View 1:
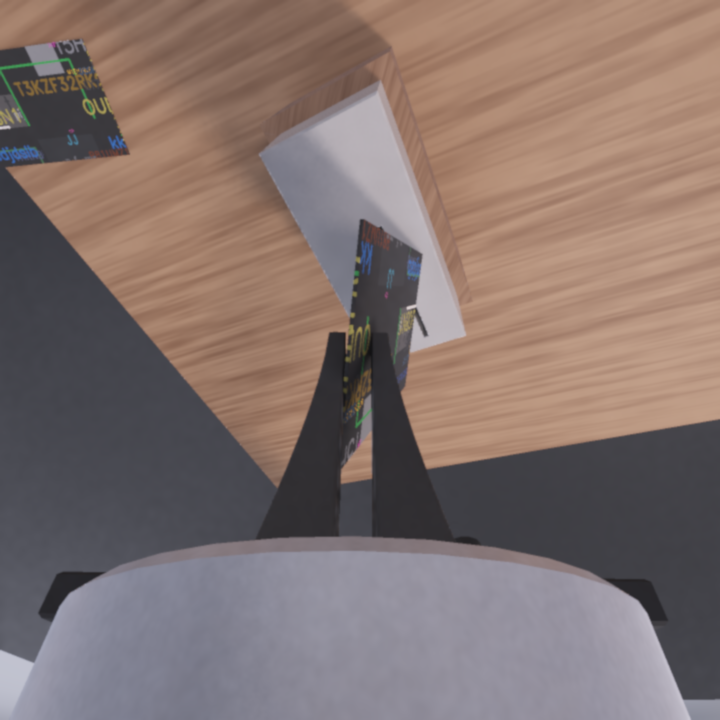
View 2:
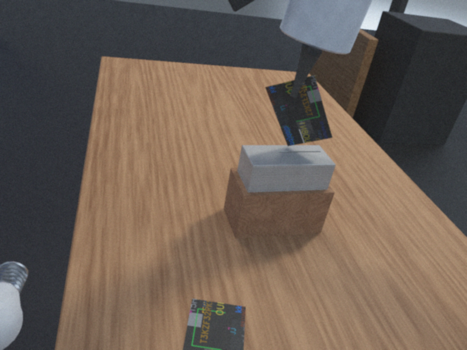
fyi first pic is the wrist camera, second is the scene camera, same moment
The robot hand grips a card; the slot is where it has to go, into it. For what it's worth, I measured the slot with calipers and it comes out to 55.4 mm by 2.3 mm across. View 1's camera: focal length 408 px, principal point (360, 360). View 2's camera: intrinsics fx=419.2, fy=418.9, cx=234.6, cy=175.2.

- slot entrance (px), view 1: (404, 286)
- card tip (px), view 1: (412, 322)
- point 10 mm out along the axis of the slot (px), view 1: (405, 299)
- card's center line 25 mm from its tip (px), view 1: (401, 327)
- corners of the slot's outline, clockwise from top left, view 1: (376, 228), (381, 226), (428, 335), (423, 337)
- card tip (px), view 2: (309, 142)
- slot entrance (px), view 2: (299, 151)
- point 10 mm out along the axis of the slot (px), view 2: (301, 144)
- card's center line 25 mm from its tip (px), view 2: (304, 125)
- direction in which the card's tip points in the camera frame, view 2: [0.36, 0.70, 0.62]
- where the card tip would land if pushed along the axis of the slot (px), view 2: (306, 151)
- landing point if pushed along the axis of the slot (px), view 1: (411, 304)
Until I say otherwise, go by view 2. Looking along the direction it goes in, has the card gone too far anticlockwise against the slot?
No
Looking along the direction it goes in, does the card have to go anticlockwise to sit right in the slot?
Yes
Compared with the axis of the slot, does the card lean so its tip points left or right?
right
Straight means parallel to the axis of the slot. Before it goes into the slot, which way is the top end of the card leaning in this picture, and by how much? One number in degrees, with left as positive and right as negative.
26°
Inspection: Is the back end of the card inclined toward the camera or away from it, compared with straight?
The back end is inclined 17° toward the camera.
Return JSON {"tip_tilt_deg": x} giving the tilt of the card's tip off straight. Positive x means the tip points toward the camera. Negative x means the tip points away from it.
{"tip_tilt_deg": -17}
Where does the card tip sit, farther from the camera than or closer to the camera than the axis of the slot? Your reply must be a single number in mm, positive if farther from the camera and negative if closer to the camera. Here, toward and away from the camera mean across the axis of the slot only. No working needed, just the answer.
5
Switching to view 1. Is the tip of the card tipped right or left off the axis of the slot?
right
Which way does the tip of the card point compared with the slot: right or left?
Right
